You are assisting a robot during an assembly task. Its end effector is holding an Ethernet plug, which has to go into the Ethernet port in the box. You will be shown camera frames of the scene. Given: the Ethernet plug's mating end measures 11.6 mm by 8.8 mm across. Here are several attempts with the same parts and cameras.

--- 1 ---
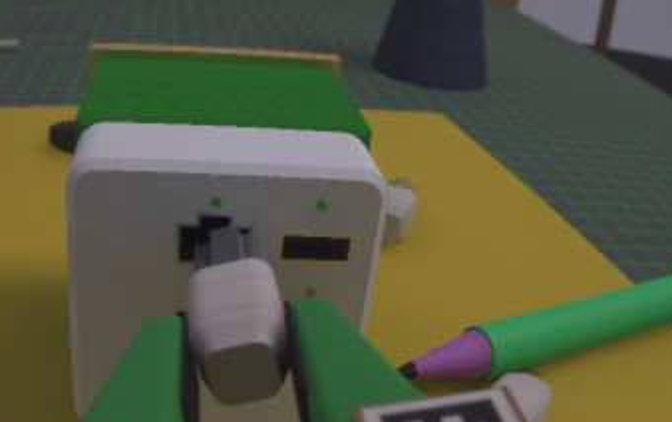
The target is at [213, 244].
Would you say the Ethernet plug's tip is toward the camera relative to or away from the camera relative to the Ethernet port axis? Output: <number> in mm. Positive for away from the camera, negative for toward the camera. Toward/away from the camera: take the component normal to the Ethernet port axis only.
1.9
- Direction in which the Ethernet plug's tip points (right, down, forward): [-0.06, -0.52, 0.85]

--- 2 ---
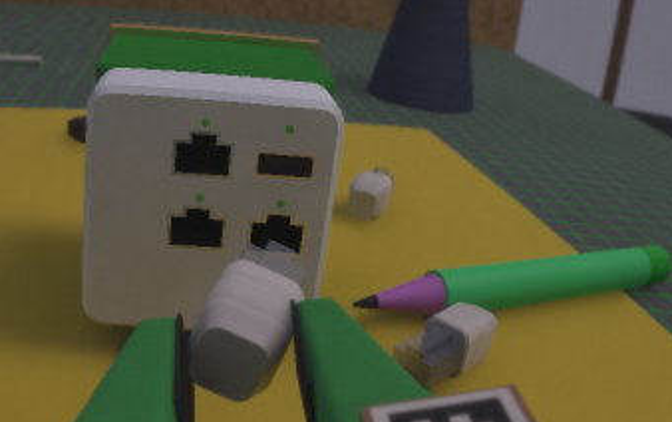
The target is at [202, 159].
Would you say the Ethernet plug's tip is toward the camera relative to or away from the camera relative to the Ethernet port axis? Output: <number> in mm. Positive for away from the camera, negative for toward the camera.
9.6
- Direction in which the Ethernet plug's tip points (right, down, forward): [0.22, -0.39, 0.89]

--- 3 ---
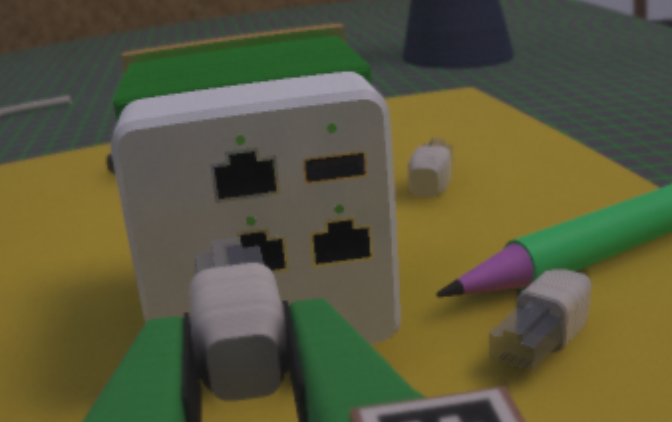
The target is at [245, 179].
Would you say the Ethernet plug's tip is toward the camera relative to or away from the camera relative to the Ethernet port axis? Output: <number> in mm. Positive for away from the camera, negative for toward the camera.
7.8
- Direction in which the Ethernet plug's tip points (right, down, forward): [-0.07, -0.43, 0.90]

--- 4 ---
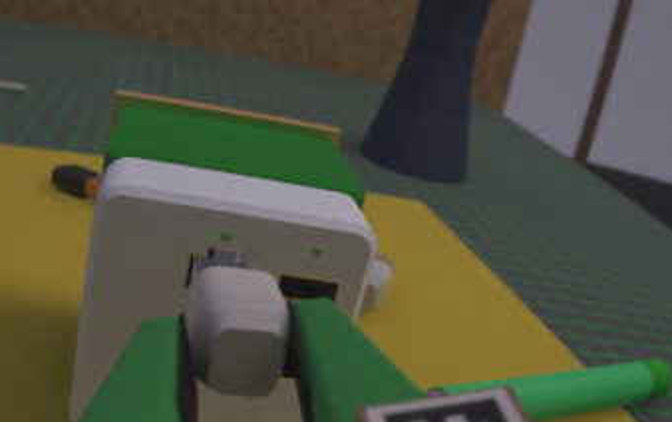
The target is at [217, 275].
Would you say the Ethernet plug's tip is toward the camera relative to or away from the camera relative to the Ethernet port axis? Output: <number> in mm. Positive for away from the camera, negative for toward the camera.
-5.8
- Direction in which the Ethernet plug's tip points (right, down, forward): [-0.11, -0.35, 0.93]

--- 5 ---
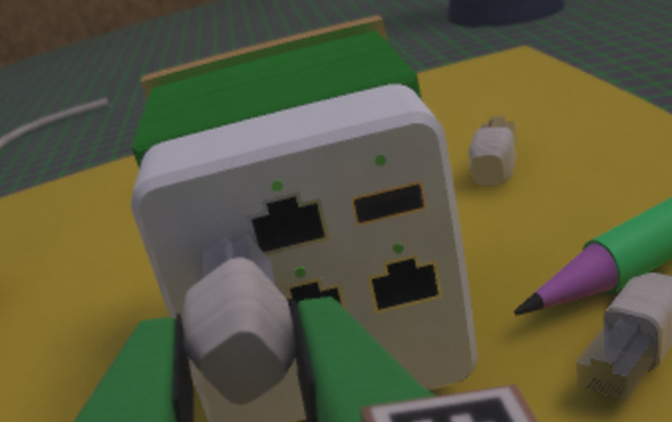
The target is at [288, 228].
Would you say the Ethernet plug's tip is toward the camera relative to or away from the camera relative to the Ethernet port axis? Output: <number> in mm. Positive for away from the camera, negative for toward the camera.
5.7
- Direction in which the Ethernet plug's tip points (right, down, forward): [-0.04, -0.43, 0.90]

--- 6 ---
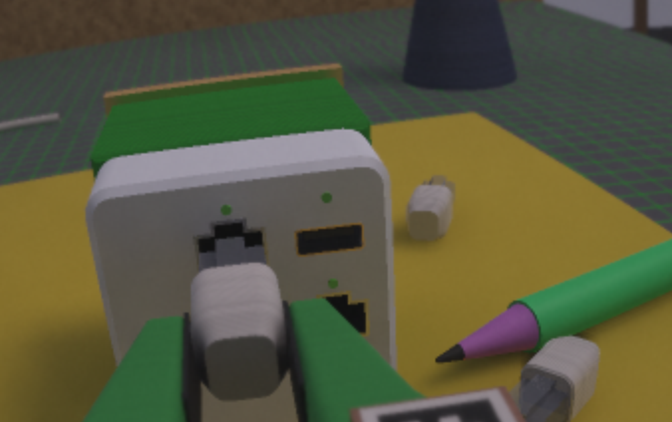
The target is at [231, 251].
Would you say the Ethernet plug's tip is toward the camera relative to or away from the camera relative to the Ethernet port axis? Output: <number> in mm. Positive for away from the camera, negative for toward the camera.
0.0
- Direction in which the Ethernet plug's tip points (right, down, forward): [-0.04, -0.43, 0.90]

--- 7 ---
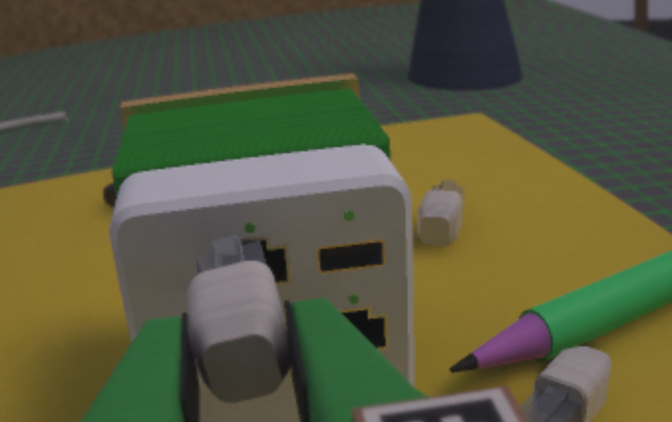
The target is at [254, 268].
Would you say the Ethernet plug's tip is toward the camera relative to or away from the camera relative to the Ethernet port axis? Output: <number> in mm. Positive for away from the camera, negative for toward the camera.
-4.4
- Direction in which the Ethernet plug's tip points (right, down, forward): [-0.04, -0.44, 0.90]

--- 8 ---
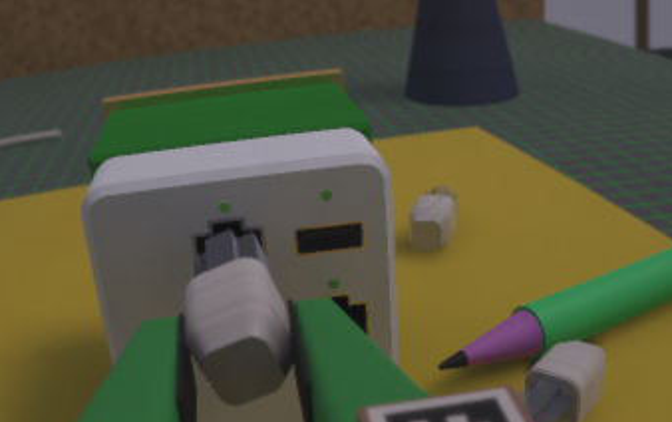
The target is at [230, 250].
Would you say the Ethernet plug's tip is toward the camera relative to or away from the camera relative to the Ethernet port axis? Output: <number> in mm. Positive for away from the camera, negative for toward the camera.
-0.1
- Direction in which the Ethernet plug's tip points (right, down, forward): [-0.06, -0.48, 0.88]
